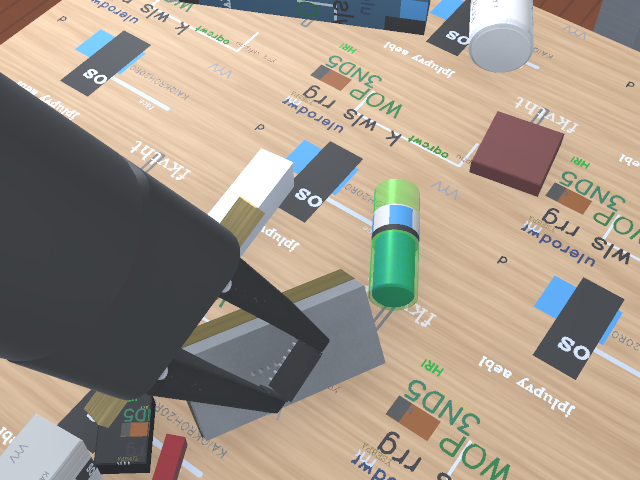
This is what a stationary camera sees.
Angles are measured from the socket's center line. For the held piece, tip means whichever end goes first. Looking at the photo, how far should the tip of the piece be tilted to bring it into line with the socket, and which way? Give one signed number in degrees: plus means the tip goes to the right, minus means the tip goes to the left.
3°

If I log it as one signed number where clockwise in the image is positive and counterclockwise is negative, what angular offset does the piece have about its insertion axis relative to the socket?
-35°

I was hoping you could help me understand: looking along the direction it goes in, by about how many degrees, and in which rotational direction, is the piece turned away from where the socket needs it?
35° counterclockwise

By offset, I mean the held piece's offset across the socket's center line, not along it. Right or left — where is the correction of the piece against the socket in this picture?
Left

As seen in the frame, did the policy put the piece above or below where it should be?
Above

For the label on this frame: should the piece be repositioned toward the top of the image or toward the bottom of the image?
Bottom

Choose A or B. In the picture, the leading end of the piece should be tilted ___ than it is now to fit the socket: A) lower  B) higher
B
